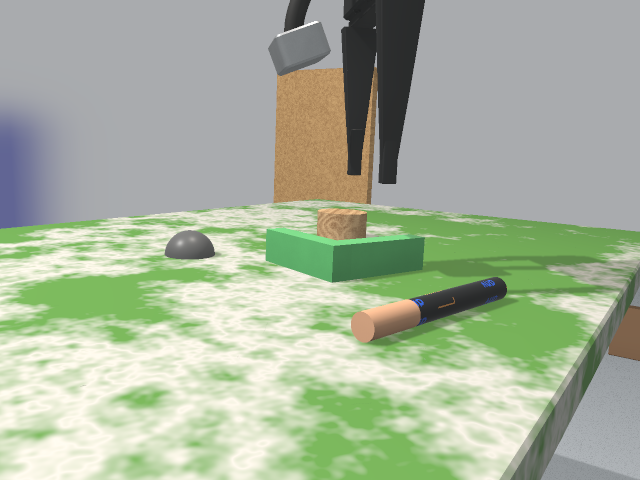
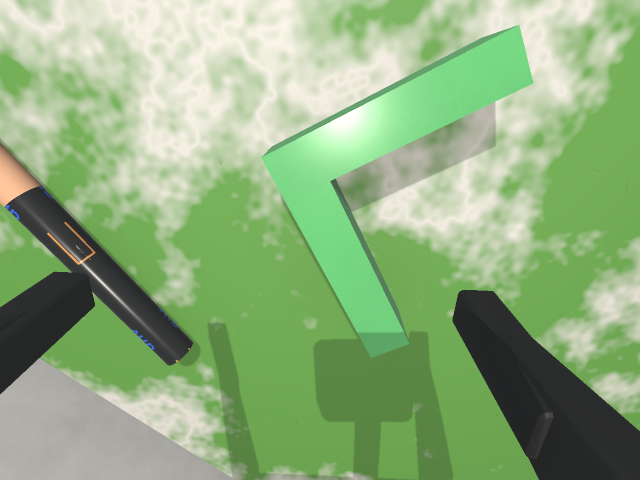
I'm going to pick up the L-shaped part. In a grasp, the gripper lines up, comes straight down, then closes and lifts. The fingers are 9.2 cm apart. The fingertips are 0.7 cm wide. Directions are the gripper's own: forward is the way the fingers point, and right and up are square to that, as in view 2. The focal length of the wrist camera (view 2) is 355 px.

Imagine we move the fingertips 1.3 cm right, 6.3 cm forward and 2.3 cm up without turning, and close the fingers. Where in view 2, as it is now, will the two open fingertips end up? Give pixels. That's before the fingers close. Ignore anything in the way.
[212, 158] and [445, 169]

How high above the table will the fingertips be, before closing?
1.4 cm

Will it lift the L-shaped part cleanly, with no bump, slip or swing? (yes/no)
yes
